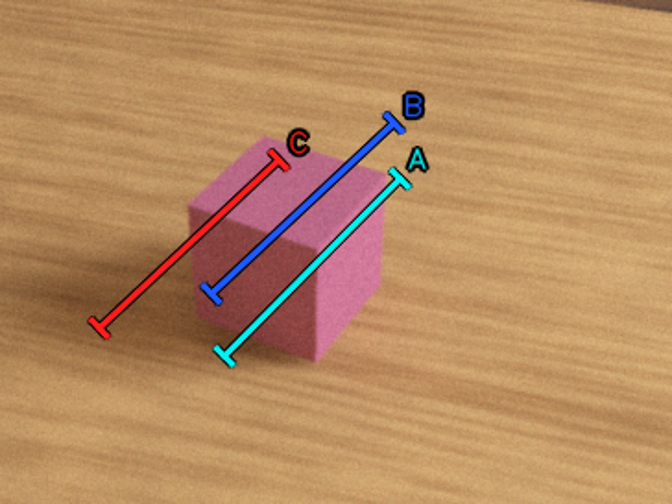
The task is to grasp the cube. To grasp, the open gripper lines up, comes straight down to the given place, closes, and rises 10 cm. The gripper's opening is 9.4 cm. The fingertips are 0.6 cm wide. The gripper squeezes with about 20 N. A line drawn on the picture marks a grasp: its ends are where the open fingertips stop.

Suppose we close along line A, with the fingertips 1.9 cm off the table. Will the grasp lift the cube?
Yes
